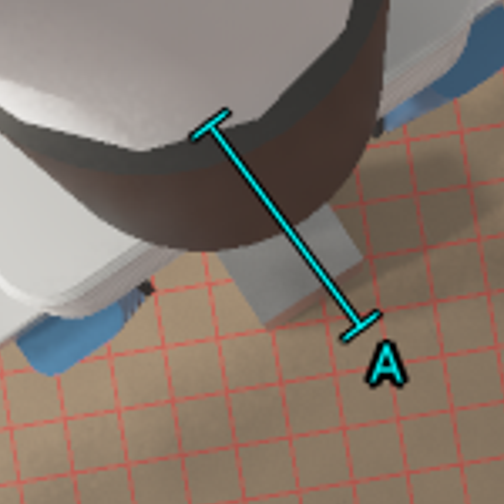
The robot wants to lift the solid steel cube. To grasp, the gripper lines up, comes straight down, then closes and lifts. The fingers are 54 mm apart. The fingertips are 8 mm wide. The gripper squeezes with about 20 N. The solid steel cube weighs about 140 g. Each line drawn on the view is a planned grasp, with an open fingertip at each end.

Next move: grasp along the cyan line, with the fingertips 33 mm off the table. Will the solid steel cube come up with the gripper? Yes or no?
No
